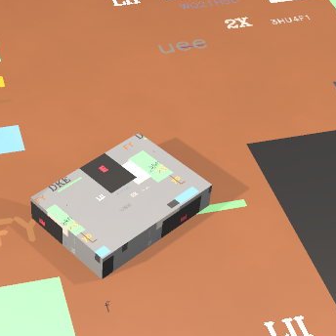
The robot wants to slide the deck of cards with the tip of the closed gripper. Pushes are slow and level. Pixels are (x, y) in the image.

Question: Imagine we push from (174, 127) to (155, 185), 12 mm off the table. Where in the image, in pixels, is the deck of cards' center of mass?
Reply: (121, 201)

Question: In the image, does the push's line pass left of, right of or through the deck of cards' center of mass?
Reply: Right of it

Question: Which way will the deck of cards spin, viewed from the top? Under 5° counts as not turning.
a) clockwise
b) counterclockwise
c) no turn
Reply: a
